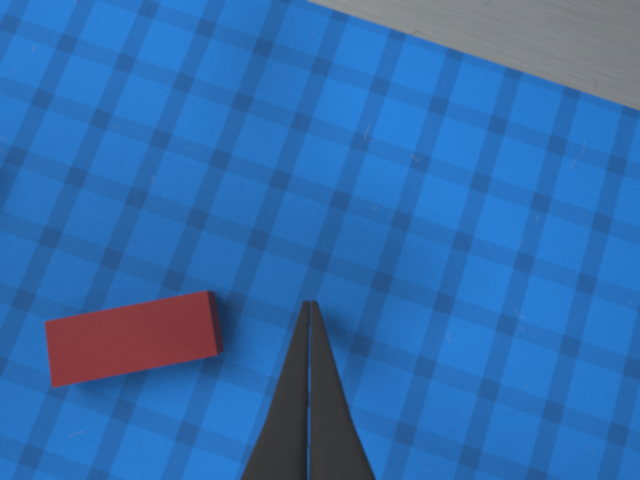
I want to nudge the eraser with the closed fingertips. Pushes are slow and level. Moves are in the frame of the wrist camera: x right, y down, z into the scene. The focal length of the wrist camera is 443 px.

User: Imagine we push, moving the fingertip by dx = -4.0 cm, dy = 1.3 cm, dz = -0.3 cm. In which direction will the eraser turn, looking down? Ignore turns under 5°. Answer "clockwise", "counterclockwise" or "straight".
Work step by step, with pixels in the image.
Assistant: The push goes from (310, 307) to (191, 345).
In the image, it goes mostly left.
The center of mass is at (137, 336).
The push's line passes below the center of mass.
Pushing left, below the center of mass, turns it clockwise.
Answer: clockwise
